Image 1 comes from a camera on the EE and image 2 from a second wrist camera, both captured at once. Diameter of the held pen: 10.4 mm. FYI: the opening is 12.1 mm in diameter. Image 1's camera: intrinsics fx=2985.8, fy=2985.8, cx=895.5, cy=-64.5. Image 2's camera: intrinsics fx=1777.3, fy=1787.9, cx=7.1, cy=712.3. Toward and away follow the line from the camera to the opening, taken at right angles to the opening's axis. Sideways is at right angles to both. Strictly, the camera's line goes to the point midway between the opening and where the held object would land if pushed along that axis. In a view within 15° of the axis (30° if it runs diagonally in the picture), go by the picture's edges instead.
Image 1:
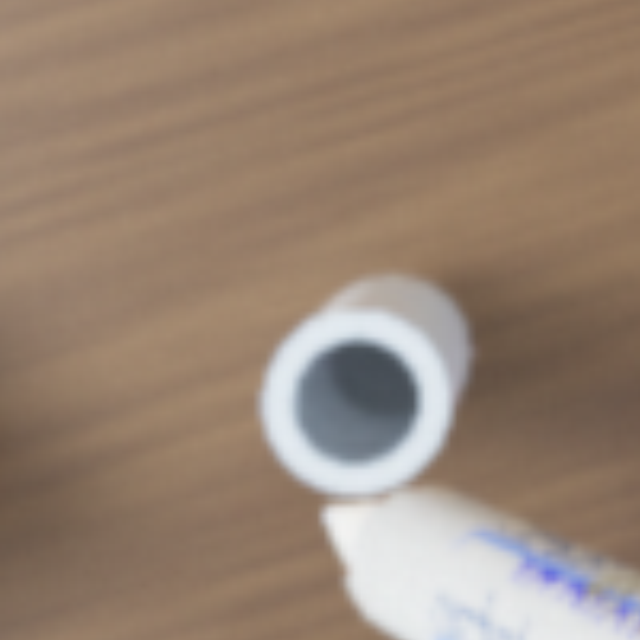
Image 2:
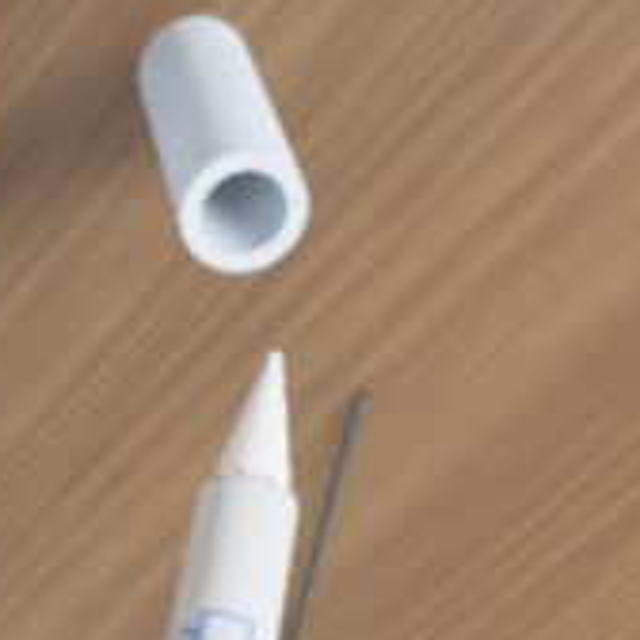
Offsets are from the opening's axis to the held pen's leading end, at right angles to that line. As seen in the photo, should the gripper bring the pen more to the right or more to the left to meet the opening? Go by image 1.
It should bring it more to the left.
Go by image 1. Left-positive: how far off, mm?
-1.4 mm
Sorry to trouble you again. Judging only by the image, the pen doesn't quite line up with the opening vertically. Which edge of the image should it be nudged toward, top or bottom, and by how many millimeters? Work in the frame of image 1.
Top, 4.2 mm
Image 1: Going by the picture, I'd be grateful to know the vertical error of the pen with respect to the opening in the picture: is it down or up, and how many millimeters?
Down, 4.2 mm
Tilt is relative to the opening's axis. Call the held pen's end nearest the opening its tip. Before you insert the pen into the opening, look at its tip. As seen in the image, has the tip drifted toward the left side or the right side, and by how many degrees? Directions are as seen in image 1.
The left side, 19.3 degrees
